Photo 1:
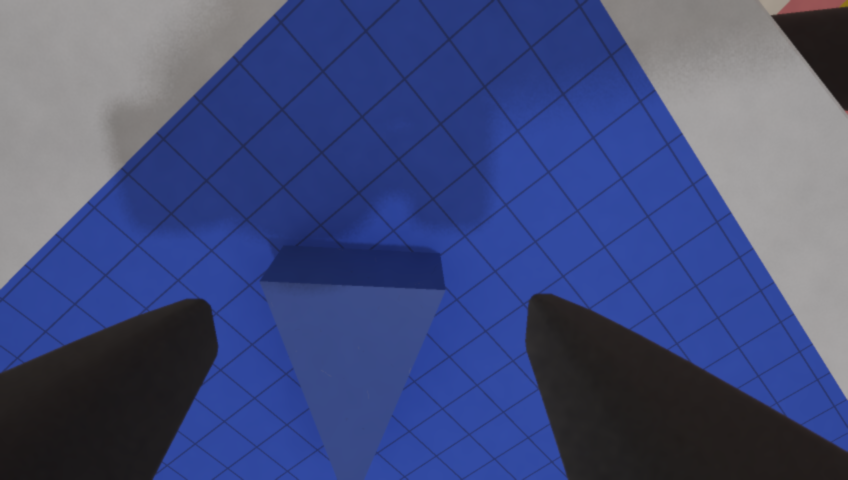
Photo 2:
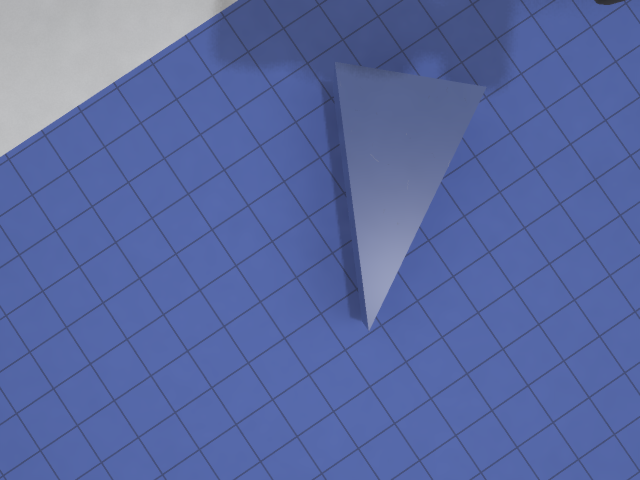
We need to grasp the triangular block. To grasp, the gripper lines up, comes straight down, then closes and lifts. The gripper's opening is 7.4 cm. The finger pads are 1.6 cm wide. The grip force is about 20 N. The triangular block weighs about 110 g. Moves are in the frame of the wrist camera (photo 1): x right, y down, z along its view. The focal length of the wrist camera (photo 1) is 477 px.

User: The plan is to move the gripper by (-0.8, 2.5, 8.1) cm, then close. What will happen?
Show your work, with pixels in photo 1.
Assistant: Open fingertips: (283, 352) and (465, 349)
Their height above the table: 2.0 cm
Way in: clear.
The fingers overlap it by 1.4 cm from their tips.
Width at the pads: 4.8 cm
Once gripped, the pads press on it about 15° from head-on.
Weight: about 110 g
Center of mass: (356, 346), 0.0 cm horizontally from the middle of where it's gripped
The pads can hold that.
Answer: It's held firmly, and lifts cleanly.
